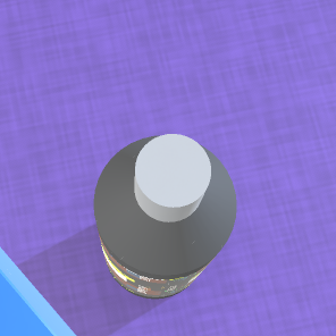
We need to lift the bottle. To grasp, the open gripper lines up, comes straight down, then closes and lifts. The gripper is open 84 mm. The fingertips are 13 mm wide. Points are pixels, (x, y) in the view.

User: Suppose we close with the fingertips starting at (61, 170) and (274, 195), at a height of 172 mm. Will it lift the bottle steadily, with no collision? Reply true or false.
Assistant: true
